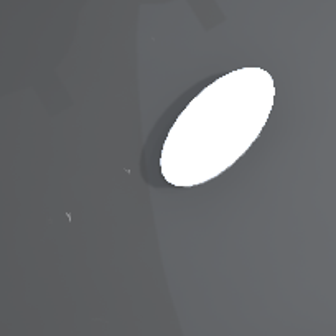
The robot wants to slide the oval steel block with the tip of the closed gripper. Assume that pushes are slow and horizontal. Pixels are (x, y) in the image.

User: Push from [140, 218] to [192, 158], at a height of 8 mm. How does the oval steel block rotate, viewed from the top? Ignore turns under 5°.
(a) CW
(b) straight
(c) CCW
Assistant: b
